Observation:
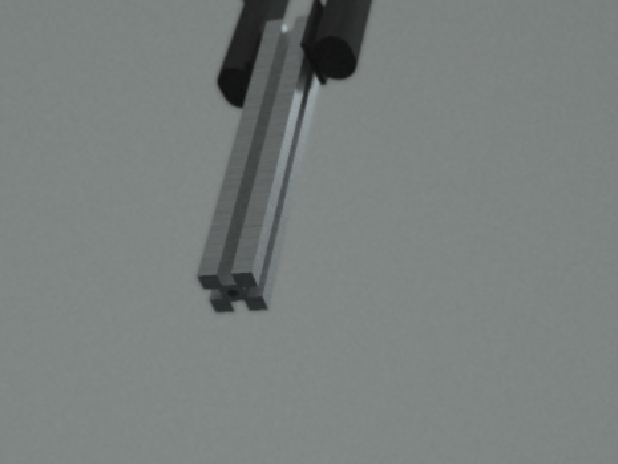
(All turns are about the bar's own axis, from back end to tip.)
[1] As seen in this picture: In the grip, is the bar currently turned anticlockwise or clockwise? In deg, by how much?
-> 10 degrees clockwise
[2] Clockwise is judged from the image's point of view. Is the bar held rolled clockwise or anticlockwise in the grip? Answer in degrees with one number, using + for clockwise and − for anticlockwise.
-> 10
